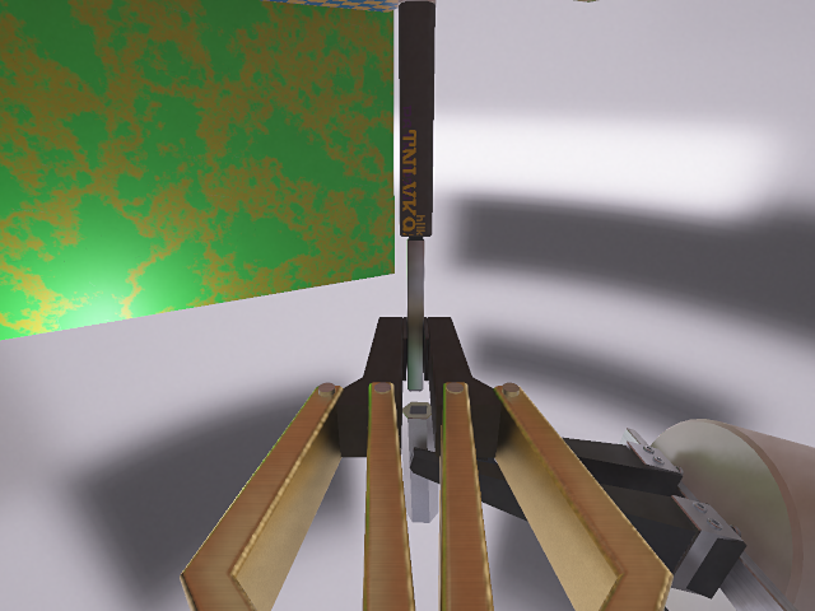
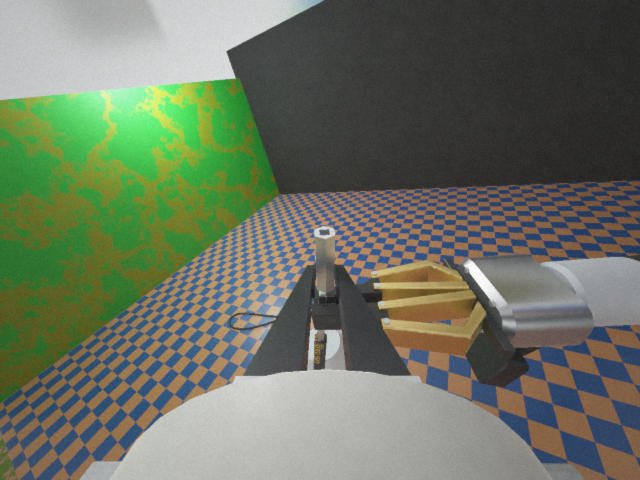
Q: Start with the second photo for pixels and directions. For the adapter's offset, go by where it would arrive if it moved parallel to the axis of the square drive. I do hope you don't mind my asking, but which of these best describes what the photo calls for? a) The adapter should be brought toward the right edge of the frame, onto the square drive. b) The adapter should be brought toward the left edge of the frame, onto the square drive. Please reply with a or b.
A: b
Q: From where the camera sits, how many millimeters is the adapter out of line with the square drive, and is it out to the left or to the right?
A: 1.4 mm, to the right
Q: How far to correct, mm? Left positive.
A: 1.4 mm
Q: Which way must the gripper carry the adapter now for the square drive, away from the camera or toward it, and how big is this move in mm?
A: Away from the camera, 1.3 mm.
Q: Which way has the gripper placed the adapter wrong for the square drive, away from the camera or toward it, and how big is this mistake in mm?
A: Toward the camera, 1.3 mm.
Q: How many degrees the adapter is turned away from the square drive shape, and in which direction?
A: 5.8° counterclockwise
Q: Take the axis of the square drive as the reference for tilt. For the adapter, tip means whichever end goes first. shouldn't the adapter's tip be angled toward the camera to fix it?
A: yes
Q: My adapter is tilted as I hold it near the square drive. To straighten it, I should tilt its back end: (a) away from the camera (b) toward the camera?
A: a
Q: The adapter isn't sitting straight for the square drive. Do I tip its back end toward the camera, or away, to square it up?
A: Away
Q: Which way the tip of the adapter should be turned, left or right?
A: It should be turned to the left.
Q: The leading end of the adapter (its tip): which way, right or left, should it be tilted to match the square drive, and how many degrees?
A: Left, 3.0°
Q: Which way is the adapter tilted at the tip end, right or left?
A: Right
